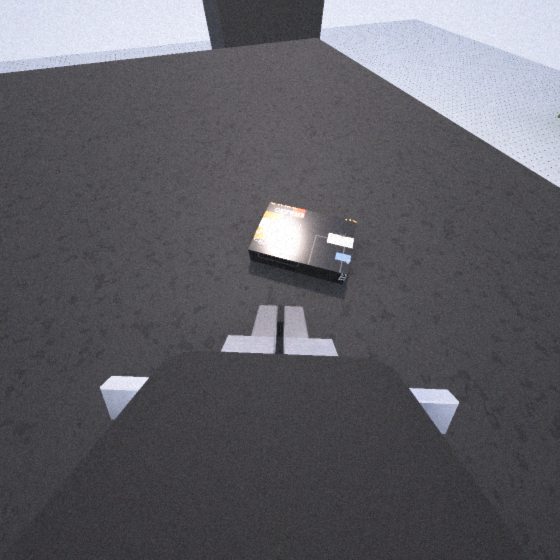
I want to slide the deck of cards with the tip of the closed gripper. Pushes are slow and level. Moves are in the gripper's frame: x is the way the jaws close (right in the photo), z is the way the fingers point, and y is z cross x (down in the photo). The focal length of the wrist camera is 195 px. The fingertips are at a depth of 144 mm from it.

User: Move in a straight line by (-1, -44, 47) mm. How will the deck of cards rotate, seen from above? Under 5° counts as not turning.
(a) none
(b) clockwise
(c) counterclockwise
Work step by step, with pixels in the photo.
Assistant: The push goes from (280, 311) to (282, 242).
In the photo, it goes mostly up.
The center of mass is at (303, 240).
The push's line passes left of the center of mass.
Pushing up, left of the center of mass, turns it clockwise.
Answer: b

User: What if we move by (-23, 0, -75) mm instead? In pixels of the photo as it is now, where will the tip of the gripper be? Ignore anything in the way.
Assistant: (216, 403)

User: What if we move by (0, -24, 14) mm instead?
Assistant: (282, 274)
